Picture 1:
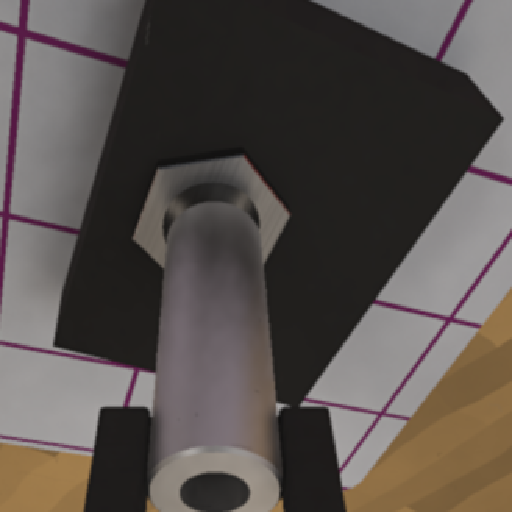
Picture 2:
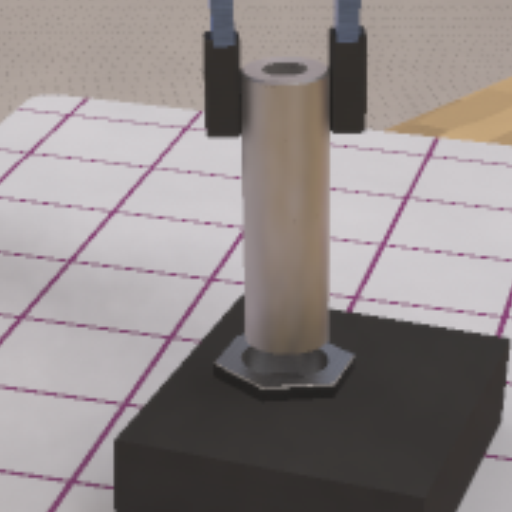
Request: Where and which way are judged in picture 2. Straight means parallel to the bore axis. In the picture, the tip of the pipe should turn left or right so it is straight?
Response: left
